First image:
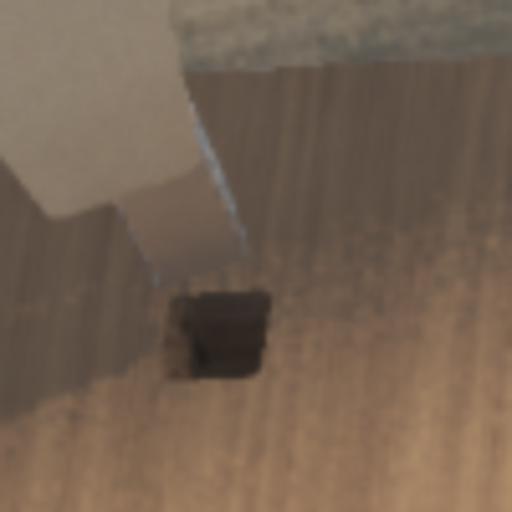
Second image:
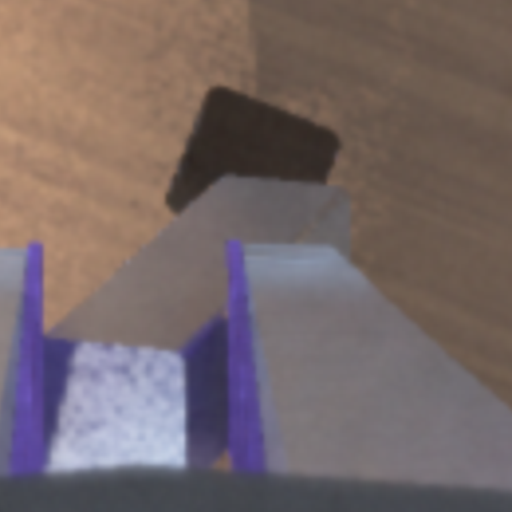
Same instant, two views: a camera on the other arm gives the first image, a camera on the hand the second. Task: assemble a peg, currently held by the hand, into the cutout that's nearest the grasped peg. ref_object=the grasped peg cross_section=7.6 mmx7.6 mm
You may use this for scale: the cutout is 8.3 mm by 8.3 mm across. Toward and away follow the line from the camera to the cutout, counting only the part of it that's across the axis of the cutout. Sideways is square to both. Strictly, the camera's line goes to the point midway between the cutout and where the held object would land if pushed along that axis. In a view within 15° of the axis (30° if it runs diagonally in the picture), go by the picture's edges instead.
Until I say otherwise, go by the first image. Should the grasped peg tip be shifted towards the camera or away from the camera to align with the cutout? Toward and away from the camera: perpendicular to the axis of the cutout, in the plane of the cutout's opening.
Towards
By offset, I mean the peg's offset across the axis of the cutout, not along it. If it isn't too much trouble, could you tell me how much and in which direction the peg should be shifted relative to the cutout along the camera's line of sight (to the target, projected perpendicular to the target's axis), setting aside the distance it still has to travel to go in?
3 mm toward the camera
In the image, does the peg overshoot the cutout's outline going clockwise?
No.
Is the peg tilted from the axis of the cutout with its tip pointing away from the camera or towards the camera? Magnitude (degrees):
Away, 11°
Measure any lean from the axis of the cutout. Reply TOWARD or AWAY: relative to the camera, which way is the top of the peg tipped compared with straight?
TOWARD
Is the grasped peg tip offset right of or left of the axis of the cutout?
Right
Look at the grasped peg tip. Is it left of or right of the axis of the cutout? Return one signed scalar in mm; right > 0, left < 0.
2
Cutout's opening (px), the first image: (215, 335)
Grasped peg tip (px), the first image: (190, 232)
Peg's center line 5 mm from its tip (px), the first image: (178, 206)
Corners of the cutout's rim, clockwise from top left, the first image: (171, 294), (273, 289), (260, 377), (156, 382)
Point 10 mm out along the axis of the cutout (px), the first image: (183, 266)
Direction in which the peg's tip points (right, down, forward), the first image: [-0.04, 0.47, 0.88]
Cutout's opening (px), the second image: (252, 171)
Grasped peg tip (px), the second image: (284, 247)
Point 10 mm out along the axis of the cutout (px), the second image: (229, 223)
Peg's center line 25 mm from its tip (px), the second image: (126, 402)
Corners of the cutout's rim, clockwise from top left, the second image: (210, 80), (345, 135), (293, 263), (160, 208)
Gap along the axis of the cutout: 10 mm
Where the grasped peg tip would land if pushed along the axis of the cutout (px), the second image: (304, 195)
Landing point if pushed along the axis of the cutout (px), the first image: (222, 301)
